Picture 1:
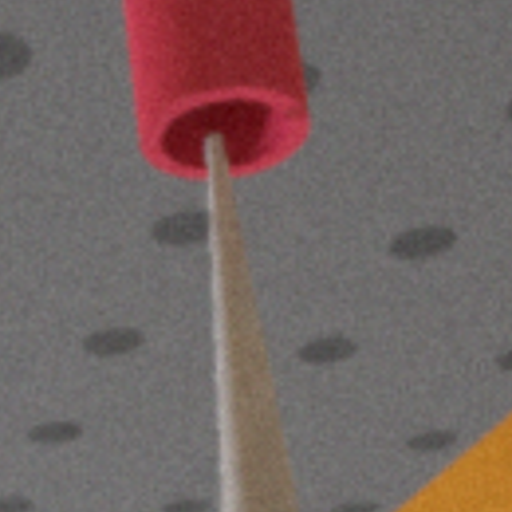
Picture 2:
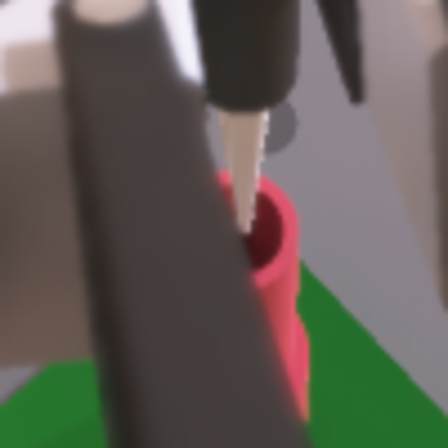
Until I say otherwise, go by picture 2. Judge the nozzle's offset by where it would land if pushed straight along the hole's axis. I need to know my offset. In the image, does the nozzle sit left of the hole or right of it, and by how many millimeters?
Right of it, 1.0 mm
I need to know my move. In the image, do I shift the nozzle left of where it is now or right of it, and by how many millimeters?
Left of it, 1.0 mm
